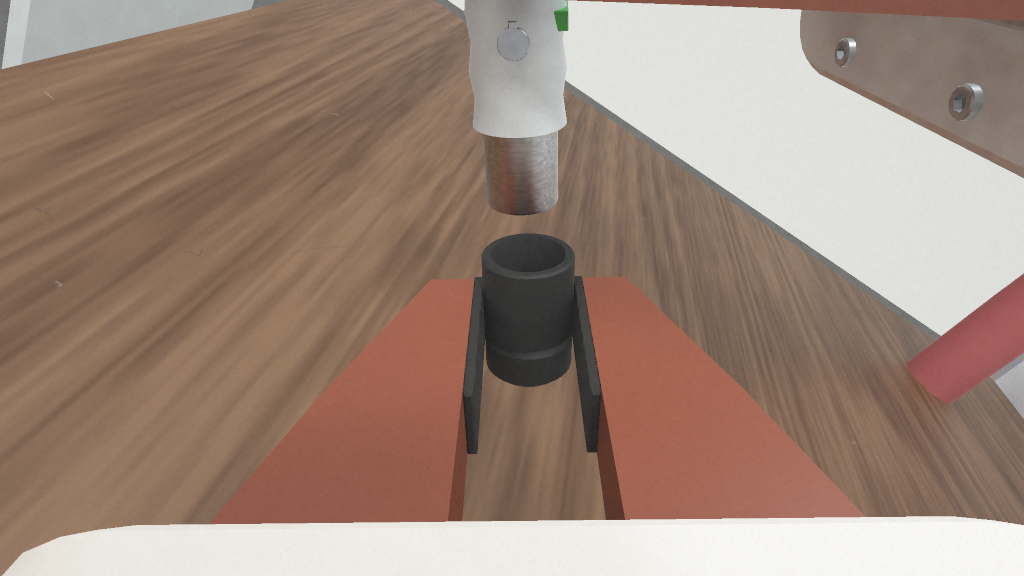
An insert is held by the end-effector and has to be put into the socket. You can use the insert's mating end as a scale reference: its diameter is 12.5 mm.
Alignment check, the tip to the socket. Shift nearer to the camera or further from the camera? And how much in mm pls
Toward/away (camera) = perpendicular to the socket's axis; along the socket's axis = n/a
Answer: nearer, 8 mm
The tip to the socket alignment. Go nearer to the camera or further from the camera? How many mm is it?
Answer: nearer, 8 mm
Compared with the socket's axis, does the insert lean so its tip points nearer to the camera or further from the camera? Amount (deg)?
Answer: 0 deg
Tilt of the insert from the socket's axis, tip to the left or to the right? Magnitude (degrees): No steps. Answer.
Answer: right, 1 deg
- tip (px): (522, 200)
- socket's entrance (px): (528, 253)
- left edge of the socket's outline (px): (490, 253)
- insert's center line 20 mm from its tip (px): (518, 84)
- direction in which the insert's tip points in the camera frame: [0.04, 0.85, 0.52]
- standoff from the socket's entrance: 6 mm
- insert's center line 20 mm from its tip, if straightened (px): (521, 84)
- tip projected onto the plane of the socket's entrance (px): (523, 233)
